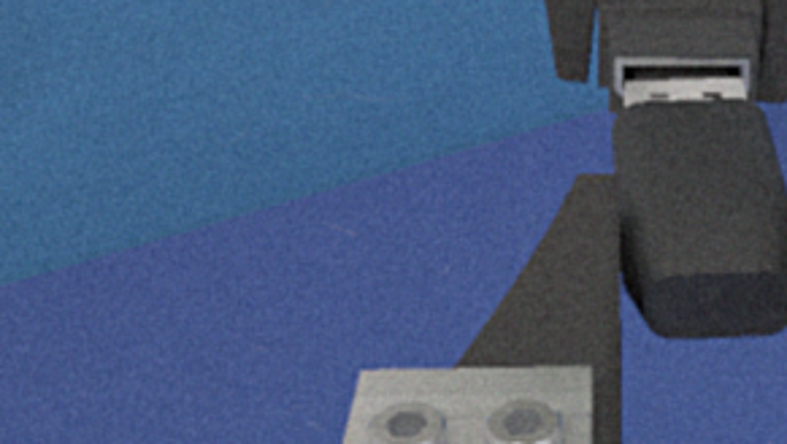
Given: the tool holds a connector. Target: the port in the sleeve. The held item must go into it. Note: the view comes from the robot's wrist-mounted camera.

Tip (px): (682,95)
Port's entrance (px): (682,83)
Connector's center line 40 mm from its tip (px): (717,288)
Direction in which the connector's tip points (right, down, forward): [-0.03, -0.37, 0.93]
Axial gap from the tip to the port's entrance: 3.3 mm
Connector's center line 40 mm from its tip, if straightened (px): (700,288)
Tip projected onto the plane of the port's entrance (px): (681,83)
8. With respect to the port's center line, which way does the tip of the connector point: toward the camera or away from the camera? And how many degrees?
0°
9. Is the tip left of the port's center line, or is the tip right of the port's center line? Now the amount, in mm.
0.0 mm
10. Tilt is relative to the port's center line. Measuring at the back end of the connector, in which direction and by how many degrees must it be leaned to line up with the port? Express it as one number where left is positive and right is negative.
+2°
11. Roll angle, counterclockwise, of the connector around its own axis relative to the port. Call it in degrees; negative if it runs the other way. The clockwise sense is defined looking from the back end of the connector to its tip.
2
